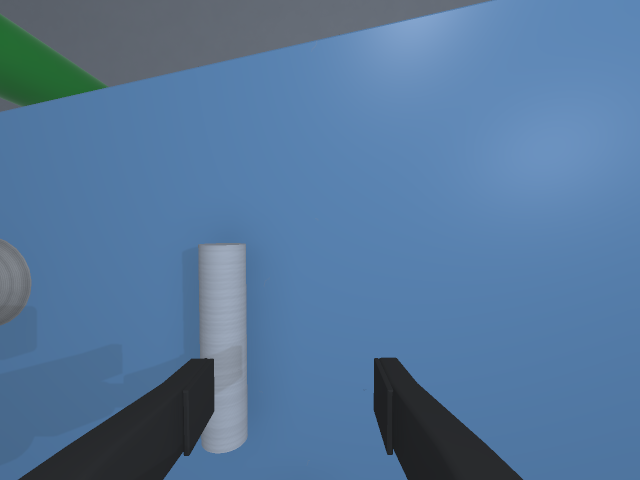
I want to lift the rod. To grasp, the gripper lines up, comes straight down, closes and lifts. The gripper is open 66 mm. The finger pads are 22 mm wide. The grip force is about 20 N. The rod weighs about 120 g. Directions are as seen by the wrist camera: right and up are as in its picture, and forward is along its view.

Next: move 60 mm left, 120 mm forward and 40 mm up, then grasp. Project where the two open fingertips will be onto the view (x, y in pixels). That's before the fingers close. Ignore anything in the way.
(188, 264) and (272, 264)

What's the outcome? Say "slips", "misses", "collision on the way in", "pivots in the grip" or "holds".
holds

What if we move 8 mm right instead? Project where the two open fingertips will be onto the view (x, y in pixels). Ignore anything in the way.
(233, 385) and (392, 385)

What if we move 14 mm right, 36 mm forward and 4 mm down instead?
(262, 361) and (388, 361)
